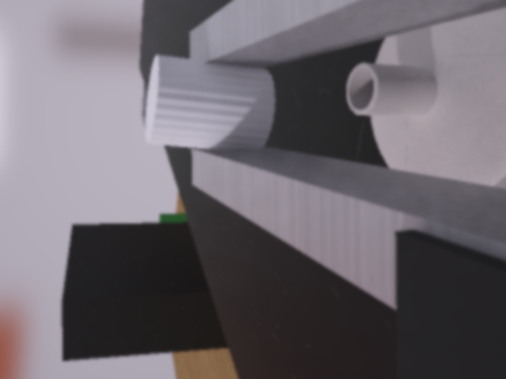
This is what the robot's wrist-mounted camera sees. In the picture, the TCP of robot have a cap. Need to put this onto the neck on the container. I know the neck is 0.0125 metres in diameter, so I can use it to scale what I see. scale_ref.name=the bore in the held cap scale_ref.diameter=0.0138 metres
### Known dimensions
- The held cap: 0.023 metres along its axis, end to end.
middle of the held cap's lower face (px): (257,110)
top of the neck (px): (360,88)
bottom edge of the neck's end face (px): (359,114)
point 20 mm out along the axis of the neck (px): (283,85)
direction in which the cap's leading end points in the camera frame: [0.98, 0.10, 0.19]
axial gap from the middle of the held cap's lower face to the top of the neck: 28 mm
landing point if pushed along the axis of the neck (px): (374,114)

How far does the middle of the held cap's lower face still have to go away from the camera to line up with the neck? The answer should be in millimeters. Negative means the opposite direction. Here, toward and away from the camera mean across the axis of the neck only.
6

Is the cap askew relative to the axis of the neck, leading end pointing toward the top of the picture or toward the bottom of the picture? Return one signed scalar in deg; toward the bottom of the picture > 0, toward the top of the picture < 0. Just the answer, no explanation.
4.0

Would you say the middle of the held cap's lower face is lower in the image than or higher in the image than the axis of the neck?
lower
